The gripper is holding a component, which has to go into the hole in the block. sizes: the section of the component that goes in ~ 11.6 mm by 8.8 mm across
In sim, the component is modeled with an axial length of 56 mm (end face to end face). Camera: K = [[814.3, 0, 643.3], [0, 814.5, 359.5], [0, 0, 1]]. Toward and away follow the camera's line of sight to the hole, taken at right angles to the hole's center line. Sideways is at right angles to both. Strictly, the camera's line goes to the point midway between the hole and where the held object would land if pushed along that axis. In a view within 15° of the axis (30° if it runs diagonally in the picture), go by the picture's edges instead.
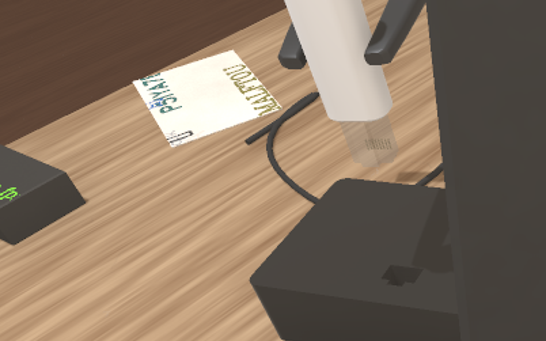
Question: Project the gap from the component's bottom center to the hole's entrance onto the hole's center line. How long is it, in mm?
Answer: 43 mm
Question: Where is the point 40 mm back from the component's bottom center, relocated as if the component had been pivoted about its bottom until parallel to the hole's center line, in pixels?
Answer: [331, 23]
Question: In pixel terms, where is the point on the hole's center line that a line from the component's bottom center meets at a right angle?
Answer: [362, 162]
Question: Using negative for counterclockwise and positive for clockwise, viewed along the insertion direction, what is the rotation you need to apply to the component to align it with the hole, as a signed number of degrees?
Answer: +9.3°
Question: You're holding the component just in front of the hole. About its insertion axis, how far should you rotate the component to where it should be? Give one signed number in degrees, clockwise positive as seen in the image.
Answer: +9.3°
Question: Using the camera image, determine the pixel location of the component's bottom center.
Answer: [376, 157]
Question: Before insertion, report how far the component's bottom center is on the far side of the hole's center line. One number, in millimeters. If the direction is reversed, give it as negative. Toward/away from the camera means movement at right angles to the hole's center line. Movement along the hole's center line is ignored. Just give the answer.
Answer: +1
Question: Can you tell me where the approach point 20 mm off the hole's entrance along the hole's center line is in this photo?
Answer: [384, 224]
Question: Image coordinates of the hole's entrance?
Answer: [402, 273]
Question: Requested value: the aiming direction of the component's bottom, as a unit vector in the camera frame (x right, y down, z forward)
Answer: [0.06, 0.69, 0.72]
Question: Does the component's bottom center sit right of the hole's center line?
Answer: yes
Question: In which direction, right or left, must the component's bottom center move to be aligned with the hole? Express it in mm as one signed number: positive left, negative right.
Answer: +4
